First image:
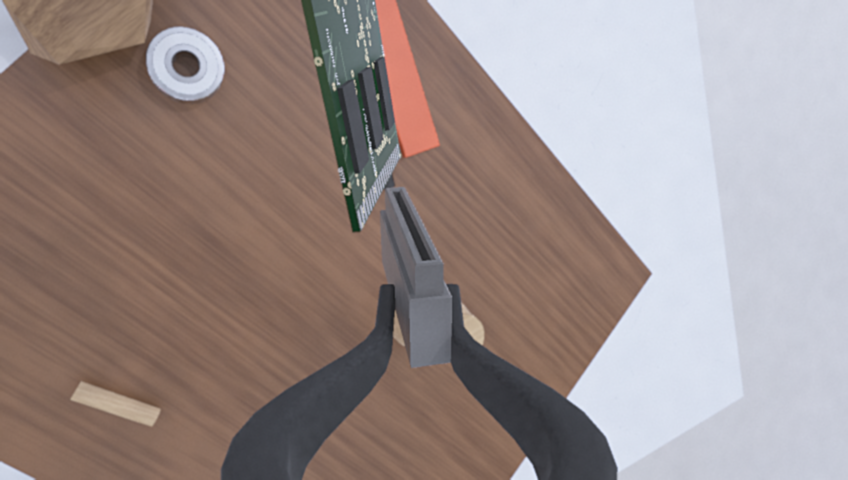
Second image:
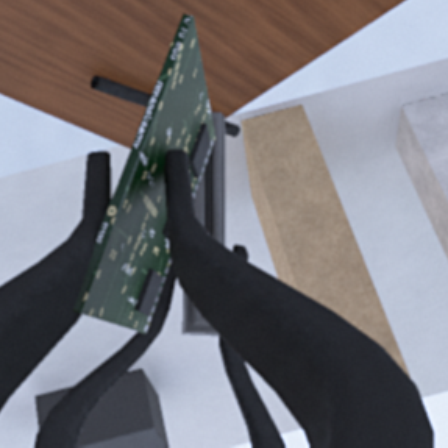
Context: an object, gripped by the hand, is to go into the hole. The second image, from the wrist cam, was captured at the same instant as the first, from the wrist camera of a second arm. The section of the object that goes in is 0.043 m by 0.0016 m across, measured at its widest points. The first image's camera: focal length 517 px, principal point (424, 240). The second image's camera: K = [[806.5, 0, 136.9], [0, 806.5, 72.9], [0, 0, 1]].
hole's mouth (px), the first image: (409, 218)
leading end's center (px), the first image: (380, 188)
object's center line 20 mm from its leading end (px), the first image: (363, 95)
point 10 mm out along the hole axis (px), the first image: (408, 178)
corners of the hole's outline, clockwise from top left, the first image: (392, 189), (399, 188), (432, 258), (422, 259)
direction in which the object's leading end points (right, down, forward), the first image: [0.14, 0.89, 0.44]
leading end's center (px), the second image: (178, 230)
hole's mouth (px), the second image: (208, 212)
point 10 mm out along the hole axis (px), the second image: (212, 204)
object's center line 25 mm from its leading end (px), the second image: (165, 208)
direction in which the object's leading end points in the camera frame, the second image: [0.14, 0.34, 0.93]
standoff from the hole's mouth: 9.9 mm
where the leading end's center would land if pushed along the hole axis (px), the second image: (176, 237)
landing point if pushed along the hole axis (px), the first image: (382, 230)

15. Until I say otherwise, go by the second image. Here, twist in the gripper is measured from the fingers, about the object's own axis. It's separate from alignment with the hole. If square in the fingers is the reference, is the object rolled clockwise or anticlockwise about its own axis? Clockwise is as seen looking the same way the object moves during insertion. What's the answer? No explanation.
clockwise

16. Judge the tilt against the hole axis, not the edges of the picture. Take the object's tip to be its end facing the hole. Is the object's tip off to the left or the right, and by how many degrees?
The right, 8°

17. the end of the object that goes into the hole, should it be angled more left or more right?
left

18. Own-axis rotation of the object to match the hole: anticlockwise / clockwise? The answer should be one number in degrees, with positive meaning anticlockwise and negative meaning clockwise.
19

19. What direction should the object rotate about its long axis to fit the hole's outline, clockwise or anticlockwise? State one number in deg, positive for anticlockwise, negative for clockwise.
19

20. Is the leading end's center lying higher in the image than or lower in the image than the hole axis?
lower

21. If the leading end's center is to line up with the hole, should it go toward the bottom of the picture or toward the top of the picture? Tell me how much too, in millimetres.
up, 5.5 mm

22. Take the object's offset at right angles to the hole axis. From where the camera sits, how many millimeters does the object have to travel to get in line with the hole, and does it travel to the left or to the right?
7.2 mm, to the right
